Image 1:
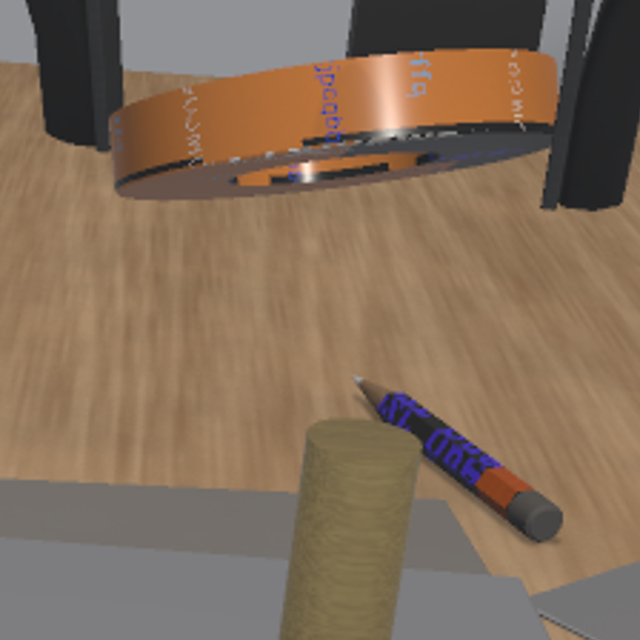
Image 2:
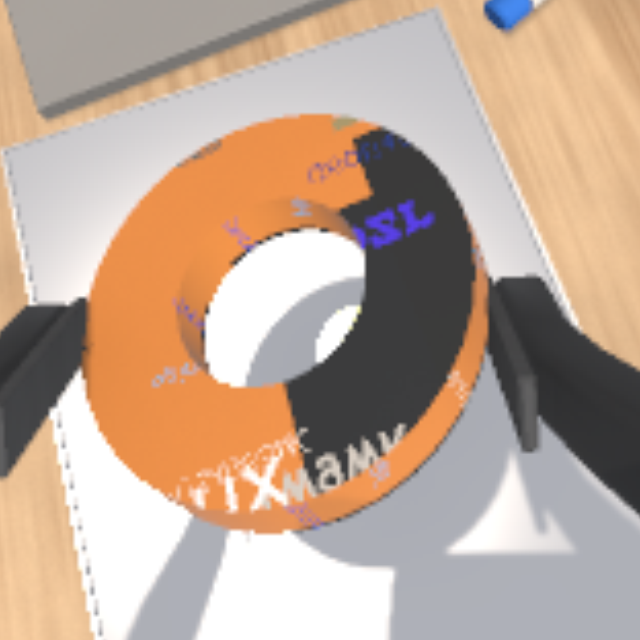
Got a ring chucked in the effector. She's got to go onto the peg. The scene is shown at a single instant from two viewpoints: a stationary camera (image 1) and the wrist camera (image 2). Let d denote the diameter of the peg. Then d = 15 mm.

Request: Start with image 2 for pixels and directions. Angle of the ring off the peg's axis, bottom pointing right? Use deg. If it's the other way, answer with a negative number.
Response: +16

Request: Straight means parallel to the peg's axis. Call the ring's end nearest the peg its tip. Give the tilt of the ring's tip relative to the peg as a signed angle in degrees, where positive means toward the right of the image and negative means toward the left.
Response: +16°

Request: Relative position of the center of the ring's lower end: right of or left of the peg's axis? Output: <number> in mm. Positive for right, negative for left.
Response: -8.6

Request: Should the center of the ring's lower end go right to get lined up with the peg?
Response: Yes

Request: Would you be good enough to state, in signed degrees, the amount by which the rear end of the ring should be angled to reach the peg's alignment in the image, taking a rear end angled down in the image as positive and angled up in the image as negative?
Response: +16°

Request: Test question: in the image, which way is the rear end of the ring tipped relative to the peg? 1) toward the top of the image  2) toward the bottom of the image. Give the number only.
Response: 1
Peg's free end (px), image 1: [364, 438]
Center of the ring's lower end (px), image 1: [333, 169]
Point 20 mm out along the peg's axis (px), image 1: [385, 294]
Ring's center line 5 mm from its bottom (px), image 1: [330, 130]
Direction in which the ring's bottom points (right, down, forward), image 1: [0.10, 0.99, 0.02]
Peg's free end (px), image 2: [362, 350]
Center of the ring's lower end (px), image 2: [293, 317]
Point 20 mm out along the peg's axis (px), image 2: [359, 332]
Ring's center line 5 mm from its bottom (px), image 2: [281, 301]
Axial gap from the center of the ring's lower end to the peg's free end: 35.2 mm
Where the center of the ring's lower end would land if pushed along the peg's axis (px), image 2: [311, 351]
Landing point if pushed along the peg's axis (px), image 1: [299, 427]
